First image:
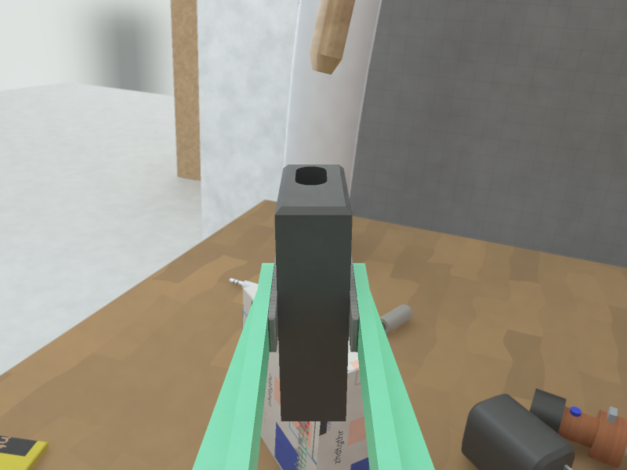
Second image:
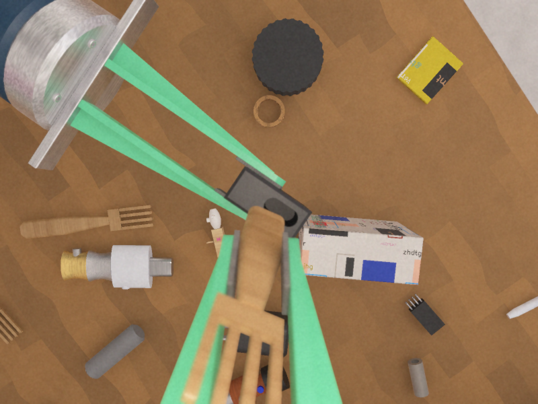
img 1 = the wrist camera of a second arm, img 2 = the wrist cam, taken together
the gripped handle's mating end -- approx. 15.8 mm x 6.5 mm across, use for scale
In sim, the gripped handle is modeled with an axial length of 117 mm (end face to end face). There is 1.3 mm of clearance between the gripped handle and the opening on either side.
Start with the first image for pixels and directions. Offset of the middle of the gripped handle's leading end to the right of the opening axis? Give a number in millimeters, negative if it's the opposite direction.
2.8

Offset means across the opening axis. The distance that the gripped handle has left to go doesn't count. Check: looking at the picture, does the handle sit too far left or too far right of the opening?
Too far right

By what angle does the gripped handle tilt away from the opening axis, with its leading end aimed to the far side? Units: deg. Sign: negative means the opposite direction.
-5.7

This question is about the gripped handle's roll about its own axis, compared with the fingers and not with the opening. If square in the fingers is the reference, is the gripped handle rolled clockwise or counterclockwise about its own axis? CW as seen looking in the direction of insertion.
clockwise

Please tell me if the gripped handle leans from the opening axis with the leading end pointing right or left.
left

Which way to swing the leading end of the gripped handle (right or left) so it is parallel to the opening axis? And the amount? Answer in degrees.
12.4° right

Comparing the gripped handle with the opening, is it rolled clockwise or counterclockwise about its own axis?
counterclockwise

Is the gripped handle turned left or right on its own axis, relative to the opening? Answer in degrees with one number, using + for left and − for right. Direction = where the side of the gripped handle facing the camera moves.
-10.1

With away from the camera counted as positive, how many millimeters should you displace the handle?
5.8 mm

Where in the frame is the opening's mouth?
(311,175)

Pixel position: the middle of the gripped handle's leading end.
(321,72)

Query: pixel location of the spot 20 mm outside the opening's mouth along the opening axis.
(311,104)

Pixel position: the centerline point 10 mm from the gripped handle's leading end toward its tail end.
(330,31)

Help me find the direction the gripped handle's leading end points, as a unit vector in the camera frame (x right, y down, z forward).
[-0.22, 0.93, 0.30]

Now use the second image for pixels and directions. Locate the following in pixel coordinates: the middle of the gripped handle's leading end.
(266,214)

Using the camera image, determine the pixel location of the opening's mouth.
(280,212)

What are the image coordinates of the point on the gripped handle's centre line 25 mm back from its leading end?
(263,235)

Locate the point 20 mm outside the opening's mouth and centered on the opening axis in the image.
(281,215)

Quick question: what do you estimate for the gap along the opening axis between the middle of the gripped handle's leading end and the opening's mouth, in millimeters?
28.9

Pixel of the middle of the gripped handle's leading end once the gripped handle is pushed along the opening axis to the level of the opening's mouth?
(267,210)

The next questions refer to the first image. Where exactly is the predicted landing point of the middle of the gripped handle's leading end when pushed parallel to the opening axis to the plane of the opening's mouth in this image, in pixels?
(321,181)

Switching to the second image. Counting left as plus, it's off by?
6.4 mm

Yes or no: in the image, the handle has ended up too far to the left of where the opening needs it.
Yes

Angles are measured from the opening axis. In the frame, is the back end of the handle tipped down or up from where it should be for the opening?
down

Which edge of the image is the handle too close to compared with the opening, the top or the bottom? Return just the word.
top

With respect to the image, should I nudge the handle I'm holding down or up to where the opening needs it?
down
